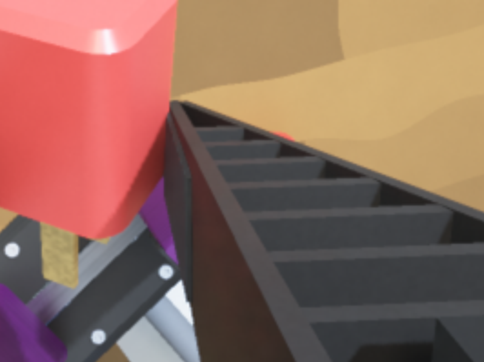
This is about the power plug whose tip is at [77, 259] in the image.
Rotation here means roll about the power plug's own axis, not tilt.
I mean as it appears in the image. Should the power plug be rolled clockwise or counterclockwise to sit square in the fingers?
counterclockwise
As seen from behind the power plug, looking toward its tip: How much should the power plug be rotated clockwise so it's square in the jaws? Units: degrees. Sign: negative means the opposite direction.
-27
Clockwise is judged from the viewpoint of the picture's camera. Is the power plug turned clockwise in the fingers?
yes
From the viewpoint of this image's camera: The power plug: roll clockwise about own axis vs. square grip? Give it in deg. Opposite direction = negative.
27
